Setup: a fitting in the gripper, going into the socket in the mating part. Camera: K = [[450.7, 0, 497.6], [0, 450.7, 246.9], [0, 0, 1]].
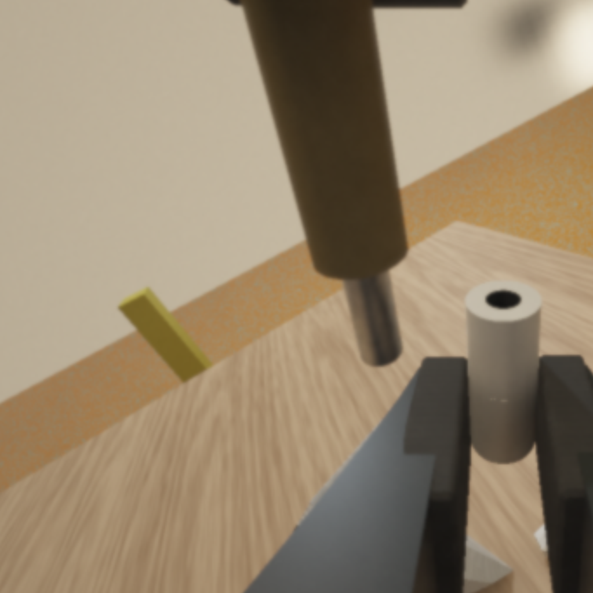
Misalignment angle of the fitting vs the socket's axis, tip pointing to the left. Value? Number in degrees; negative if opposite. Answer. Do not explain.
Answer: -2
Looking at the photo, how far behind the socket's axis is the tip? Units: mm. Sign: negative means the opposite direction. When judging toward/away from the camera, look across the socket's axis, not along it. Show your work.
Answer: Tip at [382, 352], socket at [503, 299]
Gap along the axis ≈ 2.2 mm
Pushed straight in, it lands at [384, 370]
Its miss has a component of 61.0 px toward the viewer
Scale that way ≈ 5.21 px/mm
Offset = 61.0 / 5.21 = 11.7 mm
=> -11.7
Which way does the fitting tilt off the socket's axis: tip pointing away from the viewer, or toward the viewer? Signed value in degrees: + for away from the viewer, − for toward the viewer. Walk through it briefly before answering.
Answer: Tip at [382, 352]
20 mm back along its center line: [340, 154]
If it were straight, that would be at [353, 148]
The difference has a component of 5.5 px toward the viewer
At about 3.73 px/mm, that's 5.5 / 3.73 = 1.5 mm
Its tail end leans asin(1.5 / 20) = 4° that way, so its tip points away from the viewer
=> +4
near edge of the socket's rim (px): [505, 309]
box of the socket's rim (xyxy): [484, 289, 521, 309]
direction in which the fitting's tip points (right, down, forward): [0.03, 0.87, 0.50]
